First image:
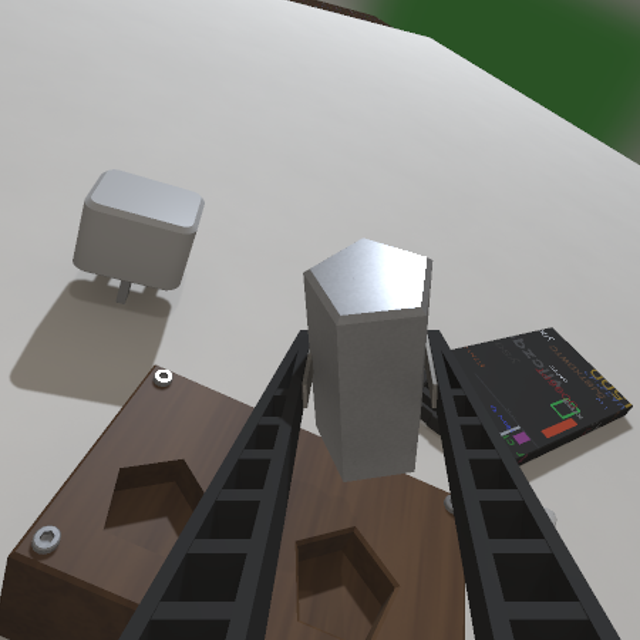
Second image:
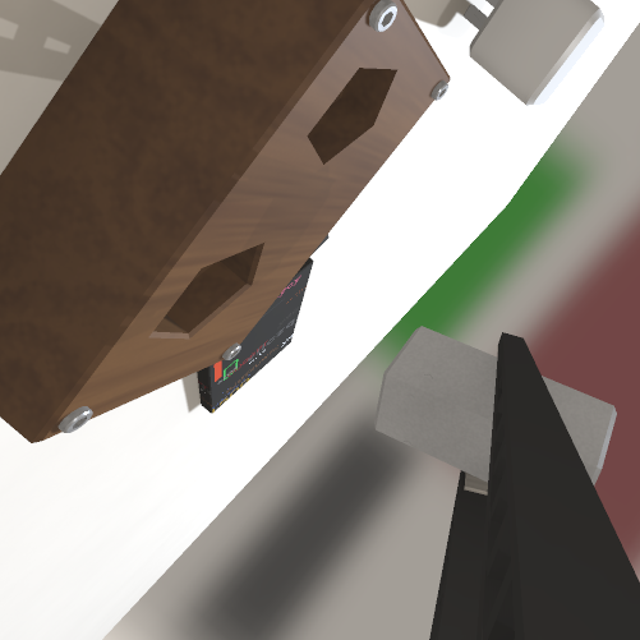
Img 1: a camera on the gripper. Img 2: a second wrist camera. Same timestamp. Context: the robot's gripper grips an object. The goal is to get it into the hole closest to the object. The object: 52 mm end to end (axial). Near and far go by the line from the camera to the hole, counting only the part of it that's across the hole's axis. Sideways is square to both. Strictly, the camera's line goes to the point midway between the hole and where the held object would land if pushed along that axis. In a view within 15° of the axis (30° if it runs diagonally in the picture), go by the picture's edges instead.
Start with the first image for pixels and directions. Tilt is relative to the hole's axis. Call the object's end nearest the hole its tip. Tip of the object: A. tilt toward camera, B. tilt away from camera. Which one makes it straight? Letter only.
A
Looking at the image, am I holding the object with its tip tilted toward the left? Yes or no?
No
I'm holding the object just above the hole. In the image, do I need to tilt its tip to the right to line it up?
No
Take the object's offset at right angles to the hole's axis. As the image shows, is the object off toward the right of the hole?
No
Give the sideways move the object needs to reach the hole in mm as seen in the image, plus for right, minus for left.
+13.8 mm
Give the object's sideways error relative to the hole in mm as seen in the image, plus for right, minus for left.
-13.8 mm
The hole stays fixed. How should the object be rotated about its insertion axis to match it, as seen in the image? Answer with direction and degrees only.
clockwise 20 degrees
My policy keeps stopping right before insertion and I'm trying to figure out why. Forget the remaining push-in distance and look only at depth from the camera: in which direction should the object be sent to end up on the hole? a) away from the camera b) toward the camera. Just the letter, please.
b
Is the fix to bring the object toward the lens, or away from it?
Toward the lens, 1.9 mm.
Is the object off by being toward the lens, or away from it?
Away from the lens, 1.9 mm.
